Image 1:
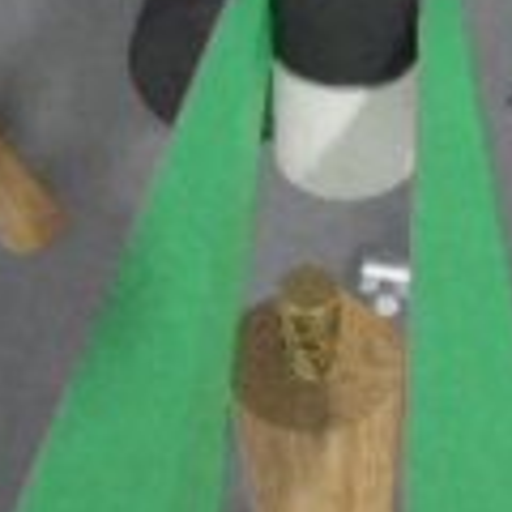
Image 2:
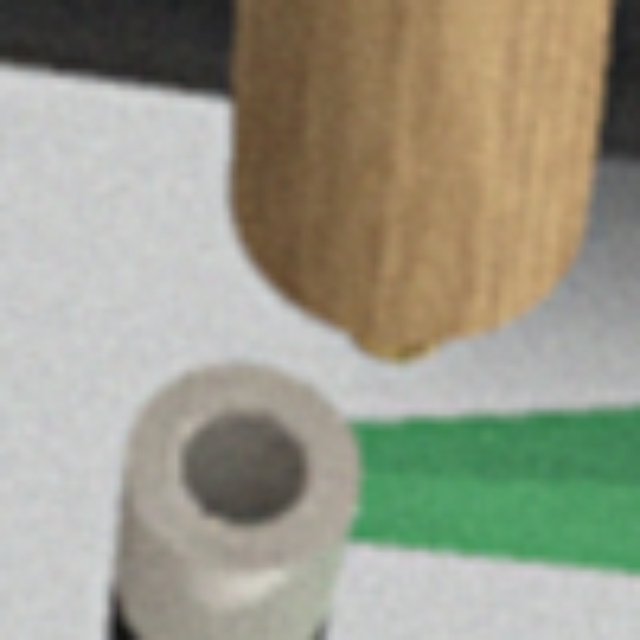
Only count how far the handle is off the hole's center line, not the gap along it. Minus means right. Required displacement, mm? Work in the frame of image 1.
-5 mm

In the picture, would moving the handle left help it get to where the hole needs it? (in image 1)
No

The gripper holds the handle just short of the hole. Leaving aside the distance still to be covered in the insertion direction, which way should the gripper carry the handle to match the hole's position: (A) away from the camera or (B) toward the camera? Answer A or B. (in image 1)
A

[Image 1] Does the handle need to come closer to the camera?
No.

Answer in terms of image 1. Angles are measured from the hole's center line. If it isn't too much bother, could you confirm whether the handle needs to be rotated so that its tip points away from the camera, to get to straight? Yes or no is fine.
Yes

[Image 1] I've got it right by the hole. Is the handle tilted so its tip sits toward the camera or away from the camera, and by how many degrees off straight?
Tip toward the camera, 4°

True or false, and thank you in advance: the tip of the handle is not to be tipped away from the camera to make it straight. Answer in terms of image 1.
False
